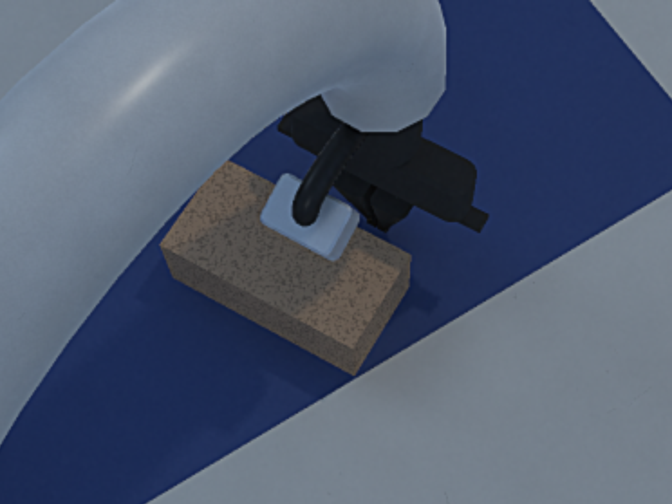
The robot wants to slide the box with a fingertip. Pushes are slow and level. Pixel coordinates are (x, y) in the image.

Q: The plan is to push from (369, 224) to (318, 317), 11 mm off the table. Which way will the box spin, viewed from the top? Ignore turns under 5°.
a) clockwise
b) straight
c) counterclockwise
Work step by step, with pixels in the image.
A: In the image, it goes mostly down.
The center of mass is at (288, 266). Projected to the push's height, it's at (289, 274).
The push's line passes right of the center of mass.
Pushing down, right of the center of mass, turns it clockwise.
Answer: a
